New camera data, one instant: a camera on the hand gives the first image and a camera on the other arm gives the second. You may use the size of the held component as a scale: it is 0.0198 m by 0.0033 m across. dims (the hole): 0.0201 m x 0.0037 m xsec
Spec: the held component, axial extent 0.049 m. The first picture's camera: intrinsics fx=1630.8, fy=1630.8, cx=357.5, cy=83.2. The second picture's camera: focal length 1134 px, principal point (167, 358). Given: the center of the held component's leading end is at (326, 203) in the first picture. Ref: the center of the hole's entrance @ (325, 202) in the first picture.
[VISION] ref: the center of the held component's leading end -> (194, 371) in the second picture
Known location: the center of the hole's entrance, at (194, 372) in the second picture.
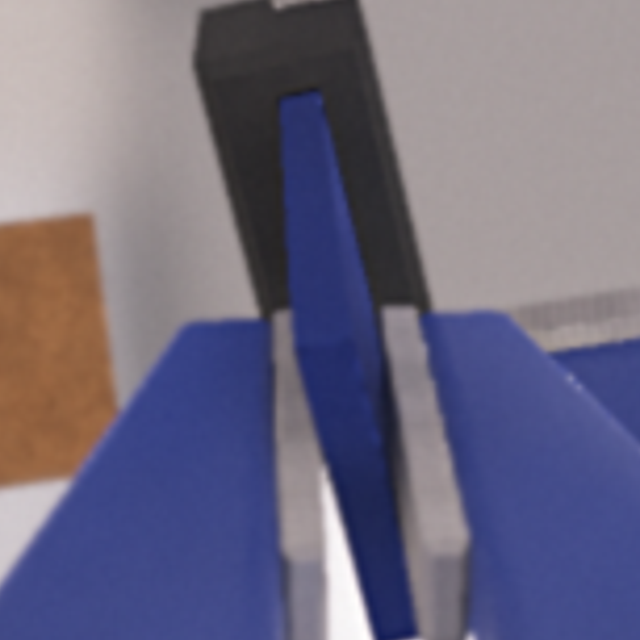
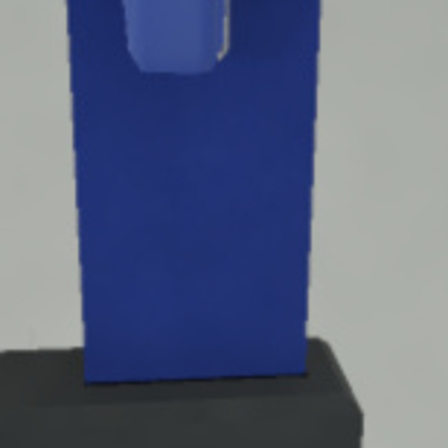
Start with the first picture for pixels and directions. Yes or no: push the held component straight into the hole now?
Yes. It's lined up and straight, so guide it straight in.

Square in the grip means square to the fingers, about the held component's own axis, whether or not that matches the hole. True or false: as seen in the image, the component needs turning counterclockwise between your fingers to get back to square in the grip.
False

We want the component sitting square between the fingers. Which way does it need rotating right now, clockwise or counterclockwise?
It needs rotating clockwise, by 12°.
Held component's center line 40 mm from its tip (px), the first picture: (353, 424)
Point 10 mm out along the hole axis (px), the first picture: (330, 245)
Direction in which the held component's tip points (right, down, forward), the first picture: [-0.06, -0.27, 0.96]
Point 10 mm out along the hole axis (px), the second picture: (194, 270)
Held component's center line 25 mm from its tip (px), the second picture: (193, 97)
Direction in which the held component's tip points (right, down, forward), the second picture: [0.01, 0.90, 0.43]
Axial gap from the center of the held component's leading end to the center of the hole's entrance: 0.2 mm
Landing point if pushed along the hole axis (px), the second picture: (194, 372)
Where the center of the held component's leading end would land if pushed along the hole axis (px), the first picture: (326, 202)
